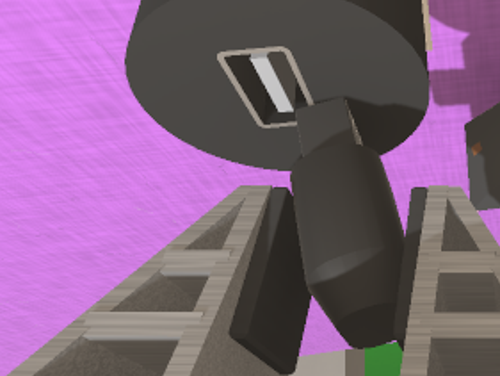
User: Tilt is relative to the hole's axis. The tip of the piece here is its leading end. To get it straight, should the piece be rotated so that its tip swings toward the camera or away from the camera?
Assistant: Toward the camera
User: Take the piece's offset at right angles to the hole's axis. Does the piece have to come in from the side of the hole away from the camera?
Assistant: Yes
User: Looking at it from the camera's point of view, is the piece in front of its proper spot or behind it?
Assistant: behind
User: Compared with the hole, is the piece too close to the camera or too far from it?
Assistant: Too far
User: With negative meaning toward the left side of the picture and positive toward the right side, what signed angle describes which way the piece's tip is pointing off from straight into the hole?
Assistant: -10°
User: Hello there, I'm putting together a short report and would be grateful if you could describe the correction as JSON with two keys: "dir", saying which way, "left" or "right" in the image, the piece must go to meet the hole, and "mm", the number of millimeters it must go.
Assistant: {"dir": "left", "mm": 9}
